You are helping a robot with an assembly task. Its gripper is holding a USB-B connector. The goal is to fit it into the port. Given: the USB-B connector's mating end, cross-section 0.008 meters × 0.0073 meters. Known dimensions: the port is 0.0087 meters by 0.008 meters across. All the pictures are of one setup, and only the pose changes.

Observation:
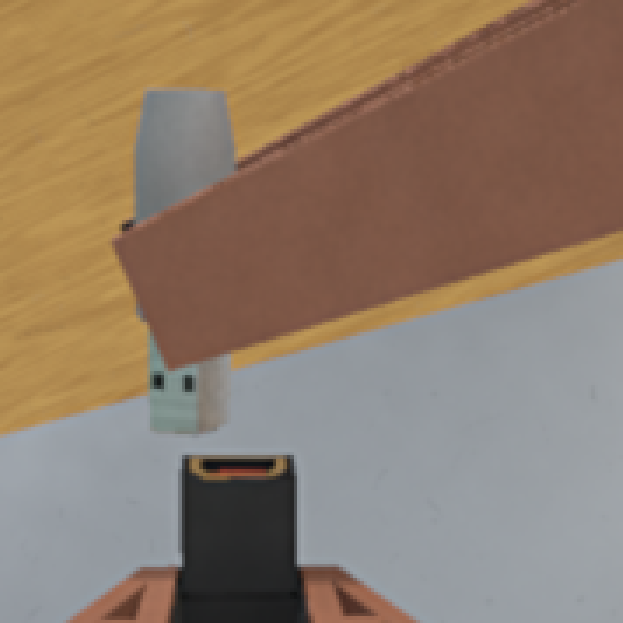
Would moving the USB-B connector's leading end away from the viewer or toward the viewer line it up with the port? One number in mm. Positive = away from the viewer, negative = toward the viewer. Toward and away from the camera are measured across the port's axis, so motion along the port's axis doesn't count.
0.9
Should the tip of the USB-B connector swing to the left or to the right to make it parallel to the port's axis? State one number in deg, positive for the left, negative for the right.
-1
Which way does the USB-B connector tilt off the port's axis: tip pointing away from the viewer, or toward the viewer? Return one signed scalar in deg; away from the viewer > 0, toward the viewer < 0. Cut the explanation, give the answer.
2
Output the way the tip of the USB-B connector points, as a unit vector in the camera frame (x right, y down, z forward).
[-0.01, 0.94, 0.33]

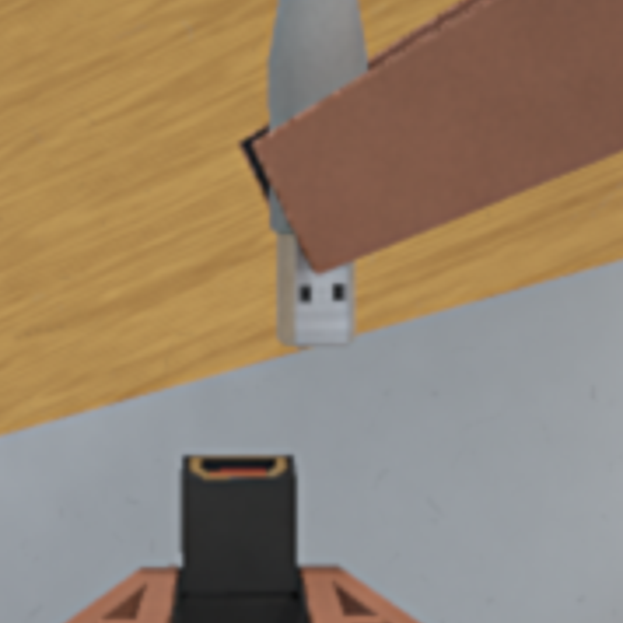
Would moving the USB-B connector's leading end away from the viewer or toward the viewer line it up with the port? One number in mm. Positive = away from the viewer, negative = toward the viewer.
1.6
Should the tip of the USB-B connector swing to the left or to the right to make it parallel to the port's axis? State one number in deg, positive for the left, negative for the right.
0
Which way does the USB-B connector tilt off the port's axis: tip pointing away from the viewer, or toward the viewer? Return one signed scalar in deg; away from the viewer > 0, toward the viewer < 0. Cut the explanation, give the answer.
-3
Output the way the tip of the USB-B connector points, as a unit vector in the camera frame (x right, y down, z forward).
[0.01, 0.97, 0.26]

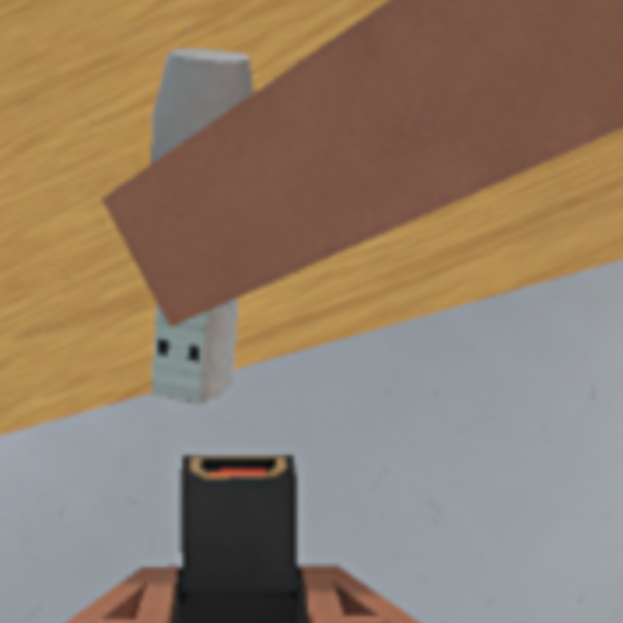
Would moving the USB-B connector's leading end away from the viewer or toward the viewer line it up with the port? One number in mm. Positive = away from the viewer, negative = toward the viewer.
0.0
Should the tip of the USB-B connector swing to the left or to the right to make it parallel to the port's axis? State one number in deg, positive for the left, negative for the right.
-5
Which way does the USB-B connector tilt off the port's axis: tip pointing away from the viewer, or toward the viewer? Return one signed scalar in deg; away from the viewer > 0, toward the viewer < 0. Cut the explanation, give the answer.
9
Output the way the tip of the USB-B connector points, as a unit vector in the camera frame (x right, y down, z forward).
[-0.07, 0.89, 0.44]

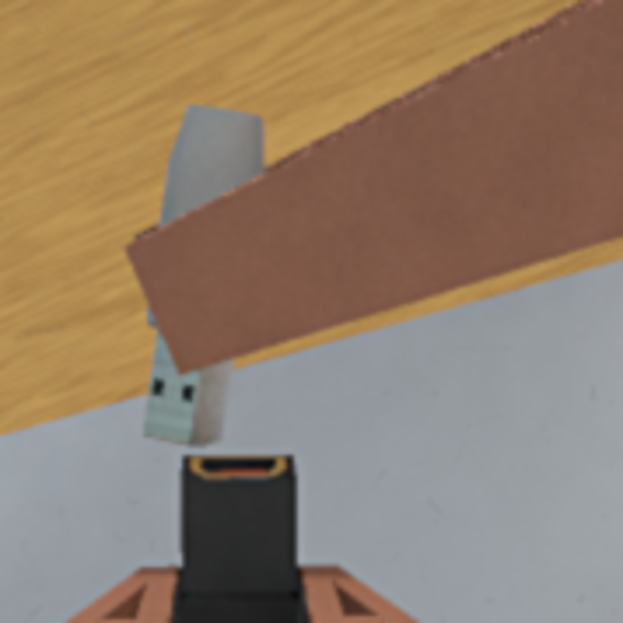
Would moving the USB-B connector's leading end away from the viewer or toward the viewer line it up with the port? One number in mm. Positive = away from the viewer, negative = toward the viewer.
-0.2
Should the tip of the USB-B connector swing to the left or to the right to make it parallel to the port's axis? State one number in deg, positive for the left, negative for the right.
-10
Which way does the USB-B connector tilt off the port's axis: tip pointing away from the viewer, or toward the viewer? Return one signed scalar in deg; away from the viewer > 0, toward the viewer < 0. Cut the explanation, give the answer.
-4
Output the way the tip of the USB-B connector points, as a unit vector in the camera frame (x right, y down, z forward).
[-0.15, 0.96, 0.23]

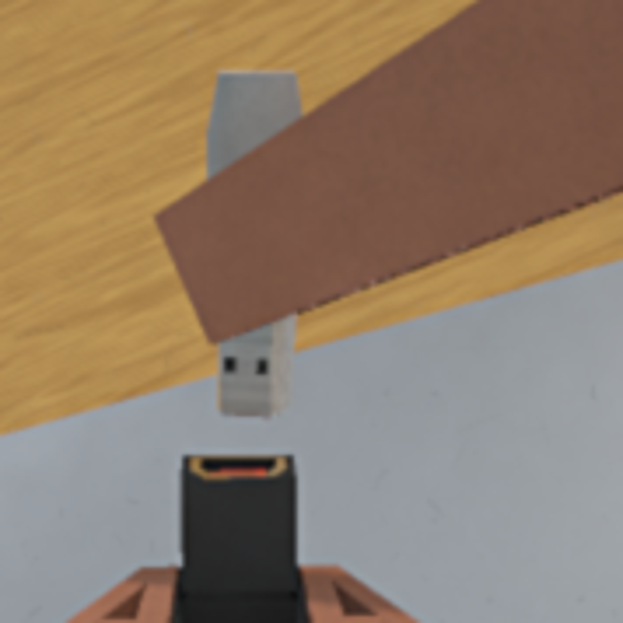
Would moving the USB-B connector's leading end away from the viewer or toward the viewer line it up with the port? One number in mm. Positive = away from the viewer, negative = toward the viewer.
0.0
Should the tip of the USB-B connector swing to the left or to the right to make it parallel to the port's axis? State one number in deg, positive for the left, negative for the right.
-1
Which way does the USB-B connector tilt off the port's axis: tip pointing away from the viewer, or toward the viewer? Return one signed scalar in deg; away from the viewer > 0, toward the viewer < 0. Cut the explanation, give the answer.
3
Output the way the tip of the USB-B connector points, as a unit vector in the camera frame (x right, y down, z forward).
[-0.01, 0.93, 0.36]

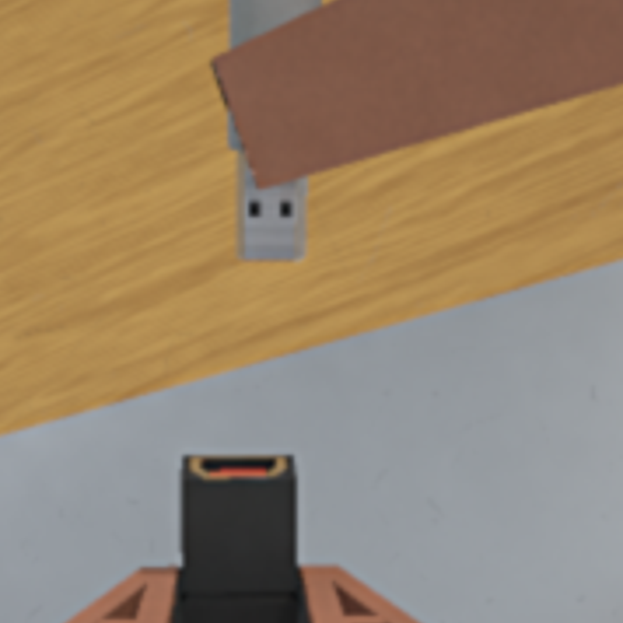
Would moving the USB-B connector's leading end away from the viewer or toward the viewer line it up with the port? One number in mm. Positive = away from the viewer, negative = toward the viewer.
-10.3
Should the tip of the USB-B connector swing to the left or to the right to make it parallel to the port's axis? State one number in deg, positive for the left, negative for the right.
-1
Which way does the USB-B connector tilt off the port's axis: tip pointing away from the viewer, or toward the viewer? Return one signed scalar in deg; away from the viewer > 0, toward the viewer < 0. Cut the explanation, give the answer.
0
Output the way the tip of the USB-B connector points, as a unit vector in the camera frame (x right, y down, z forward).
[-0.01, 0.95, 0.30]

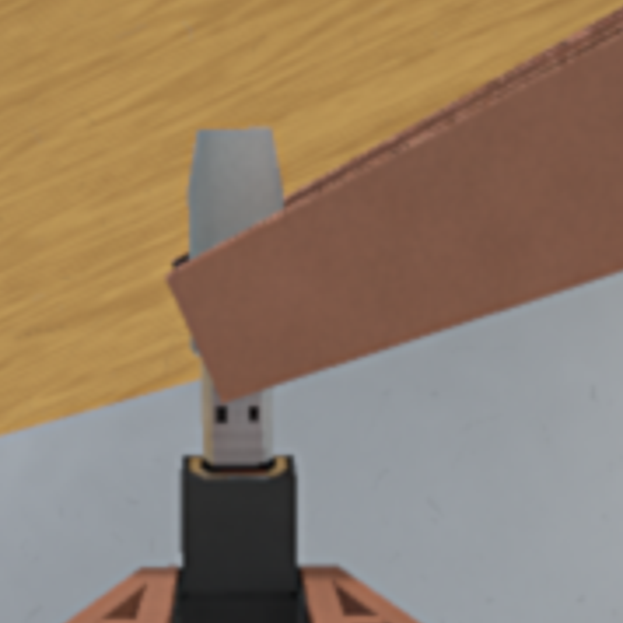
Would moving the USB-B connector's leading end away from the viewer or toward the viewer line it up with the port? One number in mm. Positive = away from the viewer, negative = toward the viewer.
0.0
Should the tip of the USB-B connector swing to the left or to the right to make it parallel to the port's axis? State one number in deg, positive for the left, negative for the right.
0
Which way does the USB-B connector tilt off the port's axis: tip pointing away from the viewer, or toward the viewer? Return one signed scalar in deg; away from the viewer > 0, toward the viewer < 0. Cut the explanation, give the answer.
0
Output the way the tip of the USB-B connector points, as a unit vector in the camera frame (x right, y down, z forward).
[0.01, 0.95, 0.30]

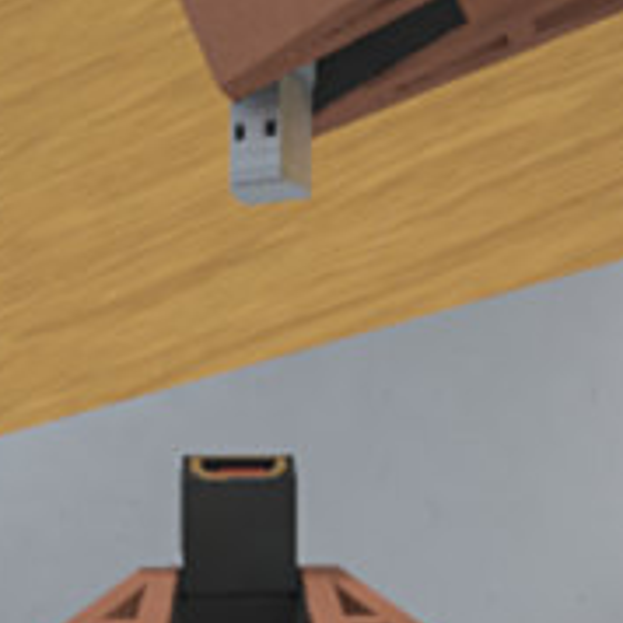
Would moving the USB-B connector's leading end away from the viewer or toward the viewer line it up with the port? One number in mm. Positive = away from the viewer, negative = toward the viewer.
-2.6
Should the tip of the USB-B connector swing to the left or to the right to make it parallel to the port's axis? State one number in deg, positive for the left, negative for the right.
0
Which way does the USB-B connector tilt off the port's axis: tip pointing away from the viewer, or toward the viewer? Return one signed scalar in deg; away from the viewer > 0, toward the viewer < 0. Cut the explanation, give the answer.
-20
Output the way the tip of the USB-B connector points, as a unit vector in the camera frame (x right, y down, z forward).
[0.00, 1.00, -0.04]
